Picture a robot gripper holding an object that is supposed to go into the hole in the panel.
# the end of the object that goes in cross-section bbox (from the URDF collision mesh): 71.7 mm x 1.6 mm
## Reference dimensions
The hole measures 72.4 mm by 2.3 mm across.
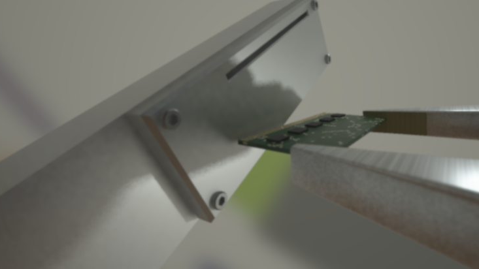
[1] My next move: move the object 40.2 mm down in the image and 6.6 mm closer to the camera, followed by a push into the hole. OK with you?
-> Not yet. That move goes the wrong way. Roll the object 28° counterclockwise, as seen from its tail end. Move the object 40.2 mm up in the image and 6.6 mm closer to the camera. Then slide it straight in.
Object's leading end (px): (290, 124)
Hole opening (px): (276, 38)
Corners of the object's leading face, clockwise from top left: (240, 139), (321, 112), (321, 115), (240, 143)
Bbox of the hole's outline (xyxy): [228, 11, 307, 79]
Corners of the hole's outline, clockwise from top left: (228, 73), (306, 11), (307, 15), (230, 79)
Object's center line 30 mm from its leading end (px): (351, 131)
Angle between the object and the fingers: 3°
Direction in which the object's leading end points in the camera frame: [-0.83, -0.03, 0.55]
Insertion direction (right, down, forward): [-0.84, 0.00, 0.54]
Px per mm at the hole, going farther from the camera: 1.3
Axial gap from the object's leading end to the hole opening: 2.0 mm
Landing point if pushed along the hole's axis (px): (286, 124)
